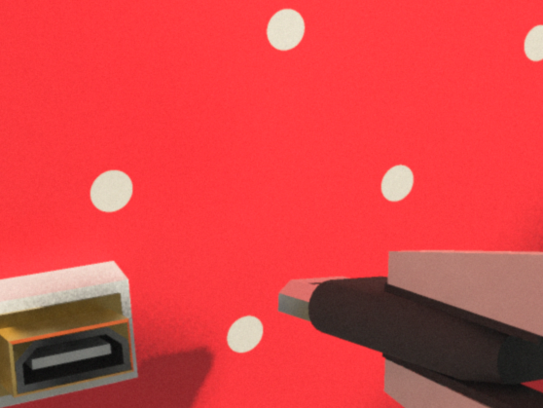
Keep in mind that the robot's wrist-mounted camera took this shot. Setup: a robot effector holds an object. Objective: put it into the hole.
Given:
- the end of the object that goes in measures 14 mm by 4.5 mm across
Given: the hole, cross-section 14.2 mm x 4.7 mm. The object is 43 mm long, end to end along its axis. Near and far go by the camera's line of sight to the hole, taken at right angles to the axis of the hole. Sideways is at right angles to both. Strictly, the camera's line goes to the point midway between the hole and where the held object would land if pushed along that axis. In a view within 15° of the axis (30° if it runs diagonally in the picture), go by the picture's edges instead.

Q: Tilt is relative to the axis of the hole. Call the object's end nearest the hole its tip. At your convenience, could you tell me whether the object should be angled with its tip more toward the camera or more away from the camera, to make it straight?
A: Away
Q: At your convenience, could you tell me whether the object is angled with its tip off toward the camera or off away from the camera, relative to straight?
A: Toward
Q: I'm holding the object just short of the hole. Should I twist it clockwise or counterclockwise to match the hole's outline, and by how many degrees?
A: Counterclockwise, 7 degrees.
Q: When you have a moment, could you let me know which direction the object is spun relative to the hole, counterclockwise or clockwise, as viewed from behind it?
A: Clockwise
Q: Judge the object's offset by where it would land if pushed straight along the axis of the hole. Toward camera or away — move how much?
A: 29.9 mm toward the camera.
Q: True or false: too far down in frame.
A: False
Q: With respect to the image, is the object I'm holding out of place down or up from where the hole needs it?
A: up
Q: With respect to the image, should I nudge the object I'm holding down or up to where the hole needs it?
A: down
